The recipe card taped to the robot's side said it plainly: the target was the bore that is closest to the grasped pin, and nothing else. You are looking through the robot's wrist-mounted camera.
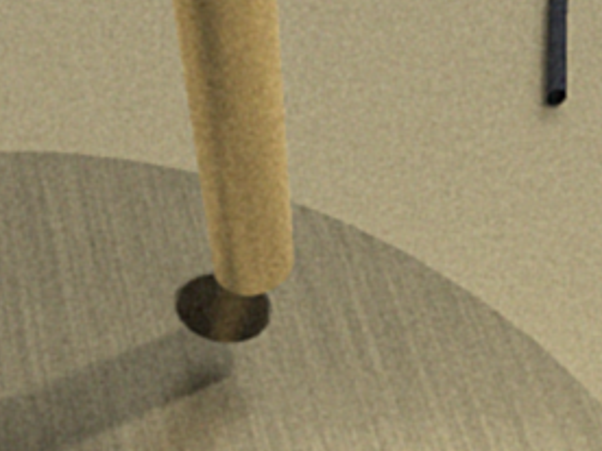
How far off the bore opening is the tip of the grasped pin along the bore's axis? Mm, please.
11.1 mm
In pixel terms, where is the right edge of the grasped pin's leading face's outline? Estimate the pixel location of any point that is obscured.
(292, 265)
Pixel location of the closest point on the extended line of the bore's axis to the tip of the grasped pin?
(242, 234)
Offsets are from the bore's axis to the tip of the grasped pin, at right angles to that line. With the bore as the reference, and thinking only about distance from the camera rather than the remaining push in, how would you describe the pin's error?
Closer to the camera than the target
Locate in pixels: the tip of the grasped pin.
(253, 262)
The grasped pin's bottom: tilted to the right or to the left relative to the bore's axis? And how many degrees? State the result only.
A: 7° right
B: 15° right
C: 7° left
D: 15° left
B
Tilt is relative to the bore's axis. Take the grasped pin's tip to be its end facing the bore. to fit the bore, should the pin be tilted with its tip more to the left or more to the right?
left
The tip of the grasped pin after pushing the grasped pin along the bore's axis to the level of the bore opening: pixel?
(233, 333)
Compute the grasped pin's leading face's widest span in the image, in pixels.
81
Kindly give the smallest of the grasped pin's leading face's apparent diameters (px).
61
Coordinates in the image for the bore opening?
(222, 305)
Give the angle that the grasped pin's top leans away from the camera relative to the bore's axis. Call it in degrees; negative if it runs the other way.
-9
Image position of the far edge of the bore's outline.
(232, 273)
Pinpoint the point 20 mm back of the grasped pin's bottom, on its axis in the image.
(237, 120)
